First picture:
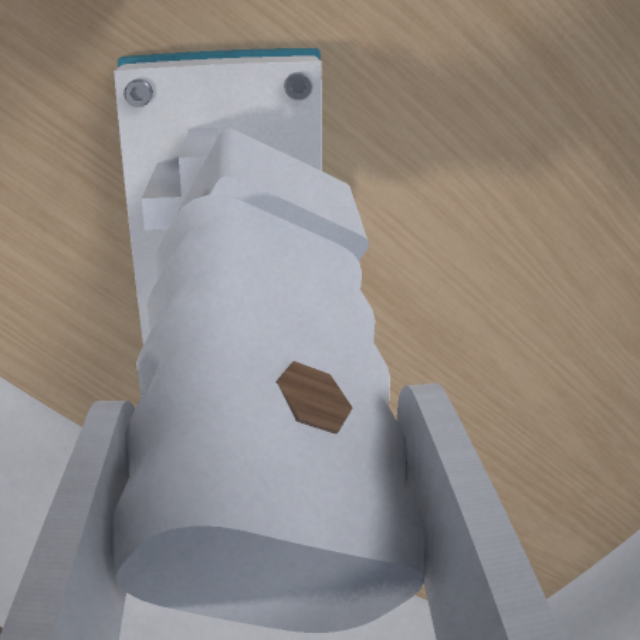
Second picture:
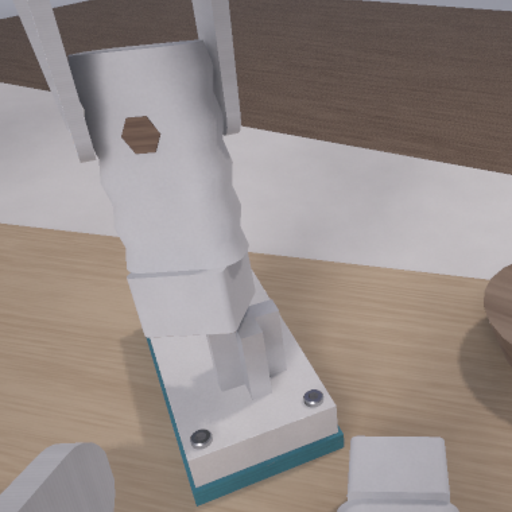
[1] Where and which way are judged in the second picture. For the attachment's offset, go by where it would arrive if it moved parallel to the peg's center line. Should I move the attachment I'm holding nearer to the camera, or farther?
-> I should move it farther.
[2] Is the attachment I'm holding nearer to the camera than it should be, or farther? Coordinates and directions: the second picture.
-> It's nearer than it should be.
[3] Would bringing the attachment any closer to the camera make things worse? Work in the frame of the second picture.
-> Yes
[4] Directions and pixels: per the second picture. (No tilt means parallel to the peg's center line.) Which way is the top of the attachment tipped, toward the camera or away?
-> away
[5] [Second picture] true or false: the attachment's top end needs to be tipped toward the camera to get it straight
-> true
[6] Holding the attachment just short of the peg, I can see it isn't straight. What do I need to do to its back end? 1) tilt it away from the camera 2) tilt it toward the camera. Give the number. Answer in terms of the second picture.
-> 2
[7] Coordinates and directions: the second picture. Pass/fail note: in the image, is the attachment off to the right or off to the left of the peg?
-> Off to the left
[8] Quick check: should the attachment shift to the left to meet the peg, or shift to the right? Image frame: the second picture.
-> It should shift to the right.
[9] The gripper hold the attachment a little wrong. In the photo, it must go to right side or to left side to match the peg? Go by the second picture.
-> Right side
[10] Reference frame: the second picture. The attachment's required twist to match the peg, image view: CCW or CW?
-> CCW
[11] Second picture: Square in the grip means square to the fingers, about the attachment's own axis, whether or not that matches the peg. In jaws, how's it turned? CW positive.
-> +31°
